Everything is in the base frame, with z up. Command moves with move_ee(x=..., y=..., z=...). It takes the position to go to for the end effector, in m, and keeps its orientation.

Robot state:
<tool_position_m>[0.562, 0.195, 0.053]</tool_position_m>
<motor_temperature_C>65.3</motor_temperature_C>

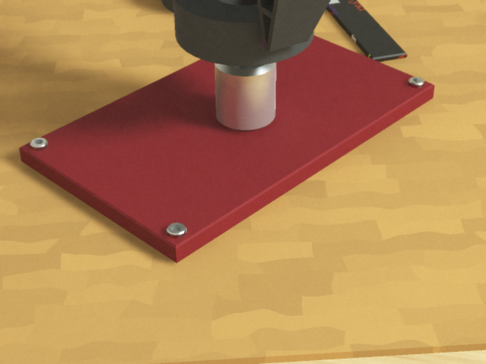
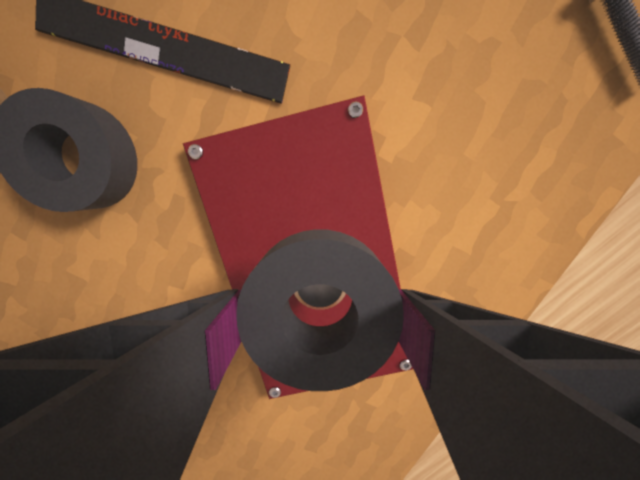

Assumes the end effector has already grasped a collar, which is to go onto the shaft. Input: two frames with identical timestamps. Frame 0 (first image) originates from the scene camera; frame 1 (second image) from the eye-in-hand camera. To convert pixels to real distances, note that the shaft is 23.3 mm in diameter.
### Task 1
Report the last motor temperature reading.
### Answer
65.3 C
